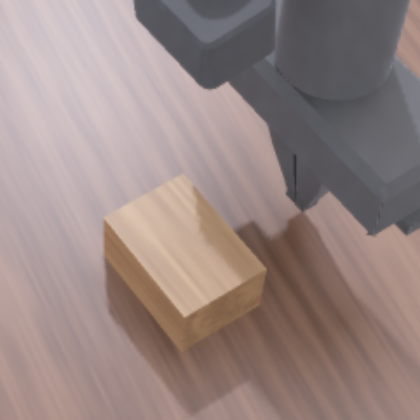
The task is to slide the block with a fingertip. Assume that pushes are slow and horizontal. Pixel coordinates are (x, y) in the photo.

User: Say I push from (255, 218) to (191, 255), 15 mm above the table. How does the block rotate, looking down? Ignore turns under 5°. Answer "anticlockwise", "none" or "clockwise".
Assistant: none
